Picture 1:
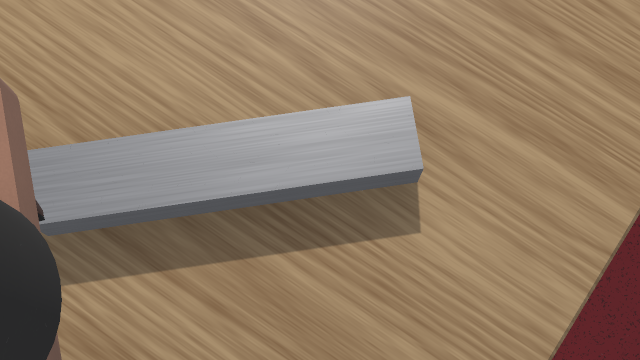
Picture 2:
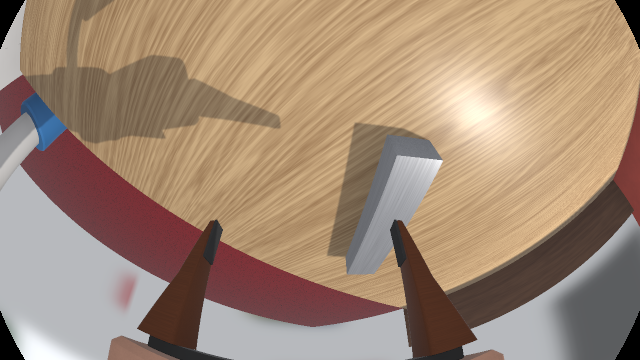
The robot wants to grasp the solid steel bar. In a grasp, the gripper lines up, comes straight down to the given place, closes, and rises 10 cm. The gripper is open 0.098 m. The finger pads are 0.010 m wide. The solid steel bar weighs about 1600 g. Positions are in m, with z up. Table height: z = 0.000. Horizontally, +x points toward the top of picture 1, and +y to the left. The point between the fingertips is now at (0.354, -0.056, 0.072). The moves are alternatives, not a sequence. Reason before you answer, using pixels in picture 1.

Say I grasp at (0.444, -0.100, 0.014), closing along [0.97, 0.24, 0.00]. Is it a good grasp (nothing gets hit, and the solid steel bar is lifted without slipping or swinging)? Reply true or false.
Open fingertips: (167, 79) and (205, 258)
Their height above the table: 0.014 m
Way in: clear.
The fingers overlap it by 0.013 m from their tips.
Width at the pads: 0.039 m
Once gripped, the pads press on it about 5° from head-on.
Weight: about 1600 g
Center of mass: (227, 166), 0.021 m horizontally from the middle of where it's gripped
That's more twist than the pads can resist.
Answer: false

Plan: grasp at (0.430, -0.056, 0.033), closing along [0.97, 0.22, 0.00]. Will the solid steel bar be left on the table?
Open fingertips: (73, 90) and (105, 281)
Their height above the table: 0.033 m
Way in: clear.
Between the pads: nothing. They close 0.006 m short of it.
Answer: Yes.
